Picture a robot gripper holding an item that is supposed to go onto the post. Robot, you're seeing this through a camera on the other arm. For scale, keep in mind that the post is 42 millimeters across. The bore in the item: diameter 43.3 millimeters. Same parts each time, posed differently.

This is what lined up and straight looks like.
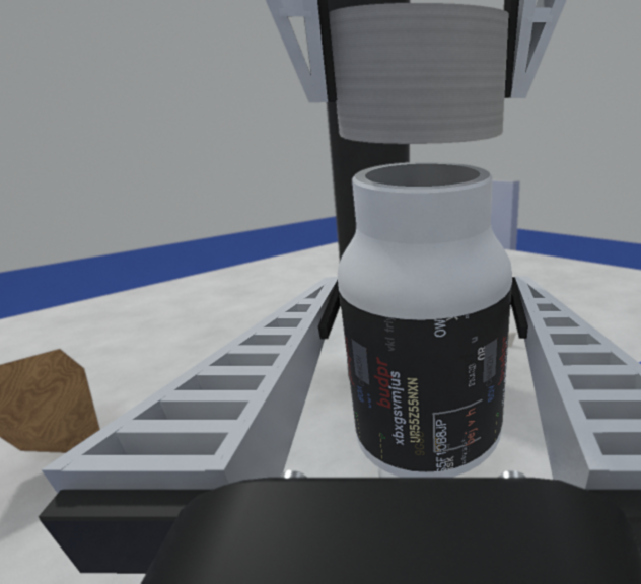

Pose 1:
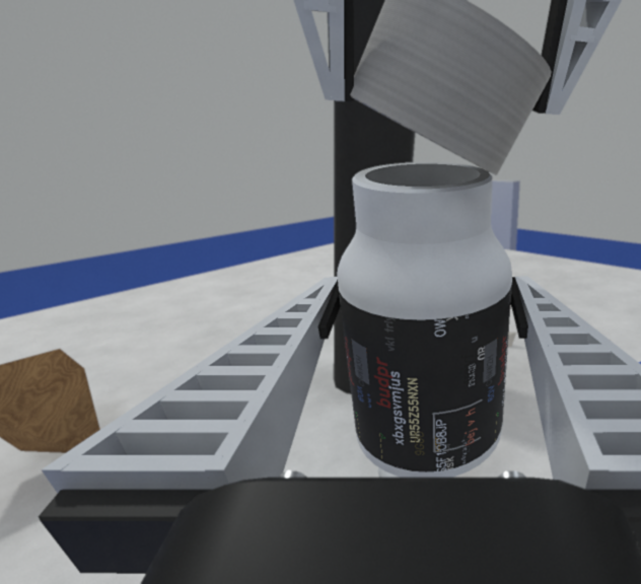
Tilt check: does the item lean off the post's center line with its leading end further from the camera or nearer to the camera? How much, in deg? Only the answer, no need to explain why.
Nearer, 6°
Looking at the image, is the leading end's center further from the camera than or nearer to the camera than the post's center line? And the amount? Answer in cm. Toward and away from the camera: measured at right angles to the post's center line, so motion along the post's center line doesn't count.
Nearer, 0.4 cm
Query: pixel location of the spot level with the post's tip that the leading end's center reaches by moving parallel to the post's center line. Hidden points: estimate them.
[425, 176]
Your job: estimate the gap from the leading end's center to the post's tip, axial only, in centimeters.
1.1 cm

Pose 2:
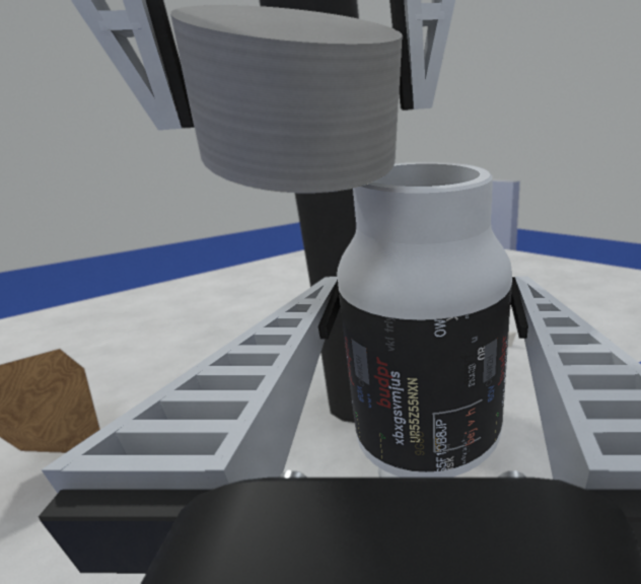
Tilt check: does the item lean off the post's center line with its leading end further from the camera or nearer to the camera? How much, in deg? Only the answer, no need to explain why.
Further, 12°
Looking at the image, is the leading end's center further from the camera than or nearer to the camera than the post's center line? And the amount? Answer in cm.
Nearer, 1.4 cm
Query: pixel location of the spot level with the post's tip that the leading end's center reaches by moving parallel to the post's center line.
[308, 188]
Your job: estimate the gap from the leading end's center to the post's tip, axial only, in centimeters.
0.9 cm

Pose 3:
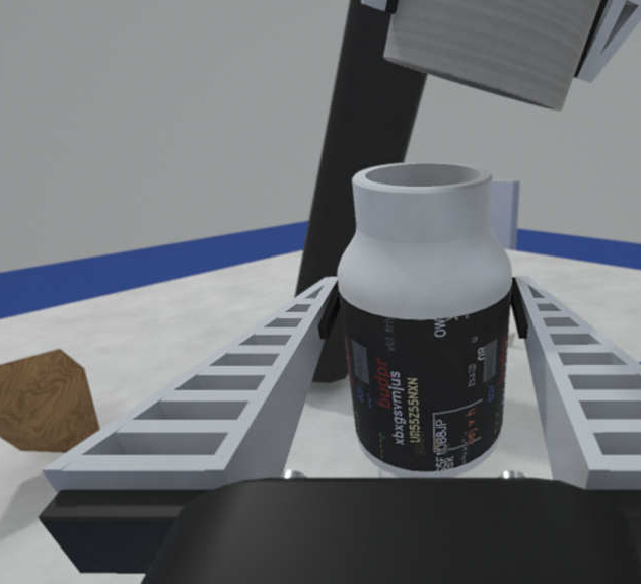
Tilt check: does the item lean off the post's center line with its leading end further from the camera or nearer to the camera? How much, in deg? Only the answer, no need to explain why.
Nearer, 2°
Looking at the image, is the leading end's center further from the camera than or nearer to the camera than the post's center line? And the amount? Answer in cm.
Nearer, 1.1 cm
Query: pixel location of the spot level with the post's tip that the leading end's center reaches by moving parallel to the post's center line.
[471, 181]
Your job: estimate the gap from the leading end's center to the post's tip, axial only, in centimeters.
2.4 cm

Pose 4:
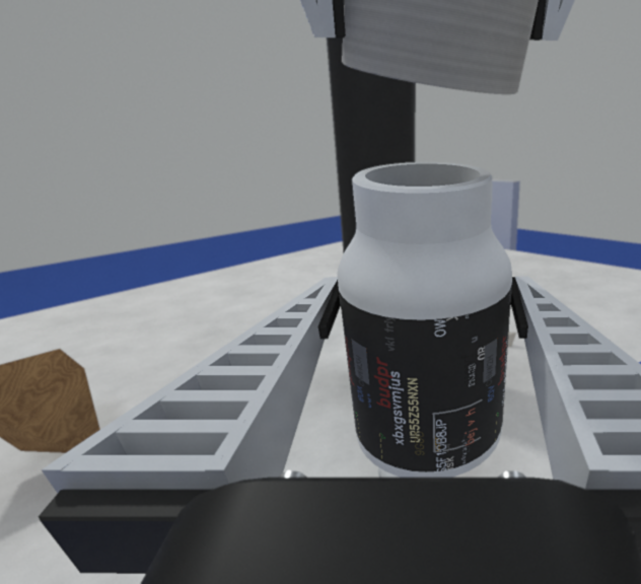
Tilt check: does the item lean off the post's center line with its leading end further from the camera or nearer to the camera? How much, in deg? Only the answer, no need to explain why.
Further, 4°
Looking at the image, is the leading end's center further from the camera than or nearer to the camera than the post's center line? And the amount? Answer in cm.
Nearer, 0.5 cm
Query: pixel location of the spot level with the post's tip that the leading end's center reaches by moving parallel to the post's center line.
[432, 176]
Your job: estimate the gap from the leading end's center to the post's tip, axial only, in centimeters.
2.6 cm

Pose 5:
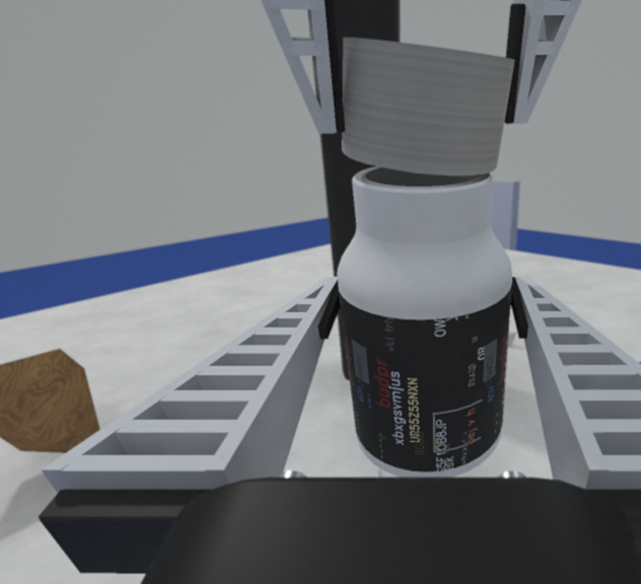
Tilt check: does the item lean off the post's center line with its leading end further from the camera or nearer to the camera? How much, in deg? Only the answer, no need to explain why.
Further, 1°
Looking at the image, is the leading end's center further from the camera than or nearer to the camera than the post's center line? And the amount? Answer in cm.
Further, 0.3 cm
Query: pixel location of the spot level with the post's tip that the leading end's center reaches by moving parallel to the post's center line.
[420, 171]
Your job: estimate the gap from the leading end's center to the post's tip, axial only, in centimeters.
0.4 cm

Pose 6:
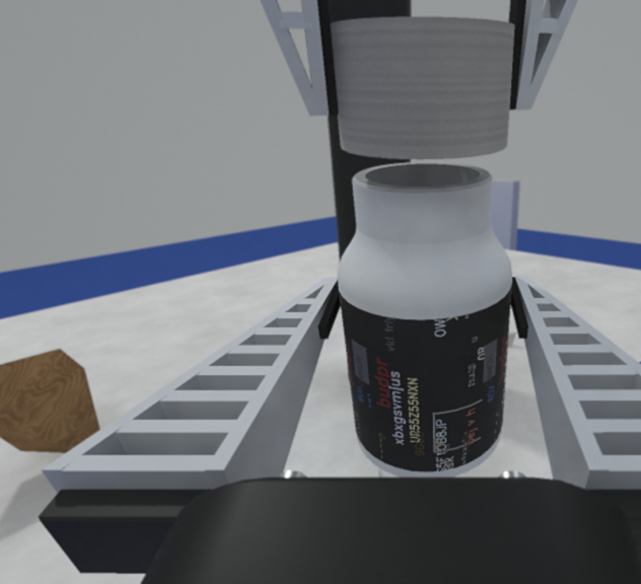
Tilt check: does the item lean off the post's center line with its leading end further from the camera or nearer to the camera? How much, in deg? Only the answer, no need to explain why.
0°
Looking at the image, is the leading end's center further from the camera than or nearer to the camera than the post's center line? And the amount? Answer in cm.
Nearer, 0.4 cm
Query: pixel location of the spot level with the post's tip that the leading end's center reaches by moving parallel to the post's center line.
[425, 176]
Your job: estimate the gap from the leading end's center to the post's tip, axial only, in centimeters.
0.9 cm
